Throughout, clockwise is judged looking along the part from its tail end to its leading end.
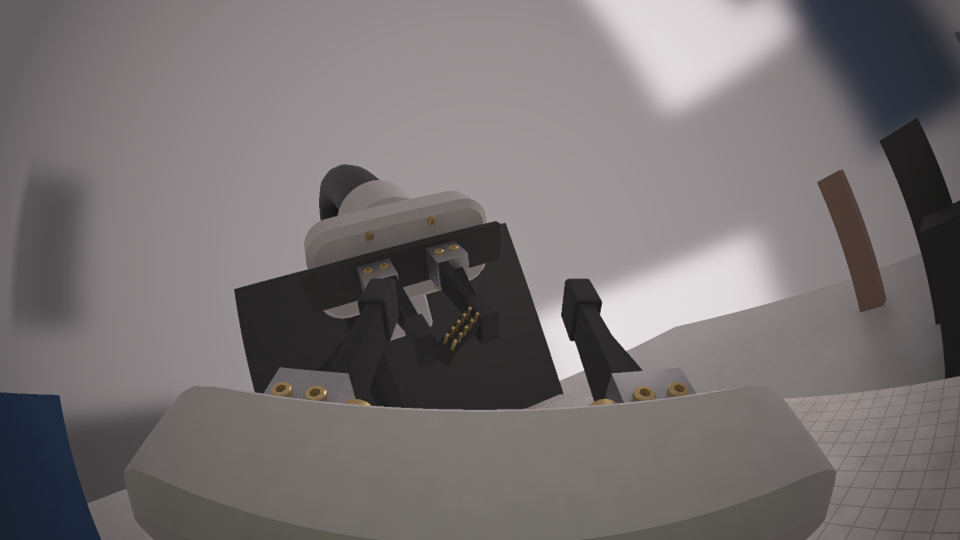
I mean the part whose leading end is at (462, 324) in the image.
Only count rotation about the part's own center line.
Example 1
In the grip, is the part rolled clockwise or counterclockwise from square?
Clockwise
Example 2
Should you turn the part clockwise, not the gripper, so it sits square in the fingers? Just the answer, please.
No
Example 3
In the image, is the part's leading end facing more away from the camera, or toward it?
Toward
